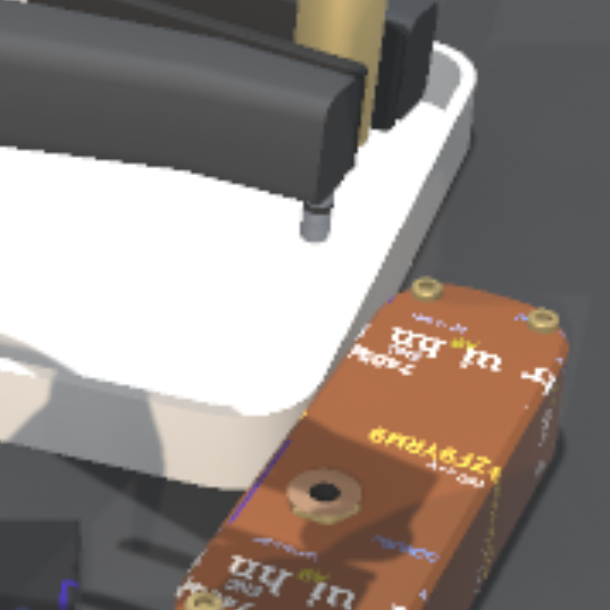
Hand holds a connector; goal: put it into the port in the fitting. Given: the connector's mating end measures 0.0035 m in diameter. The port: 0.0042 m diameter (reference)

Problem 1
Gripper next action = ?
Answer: Swing the connector's rear end 3.7 degrees left and 2.4 degrees closer to the camera, pivoting on its tip. Move the connector 2.9 mm right and 6.5 mm farther from the camera. Then push it straight in.

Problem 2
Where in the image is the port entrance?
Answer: [324, 492]

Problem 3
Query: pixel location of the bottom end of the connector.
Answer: [313, 238]

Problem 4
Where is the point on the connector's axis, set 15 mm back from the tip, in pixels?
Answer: [327, 123]

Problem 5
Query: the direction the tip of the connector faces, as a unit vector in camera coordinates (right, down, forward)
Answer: [-0.12, 0.79, 0.59]

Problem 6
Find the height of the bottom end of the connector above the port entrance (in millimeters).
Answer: 43.5

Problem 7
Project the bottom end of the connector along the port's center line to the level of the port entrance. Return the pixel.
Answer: [300, 523]

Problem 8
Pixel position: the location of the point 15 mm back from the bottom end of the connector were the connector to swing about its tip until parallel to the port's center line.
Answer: [319, 125]
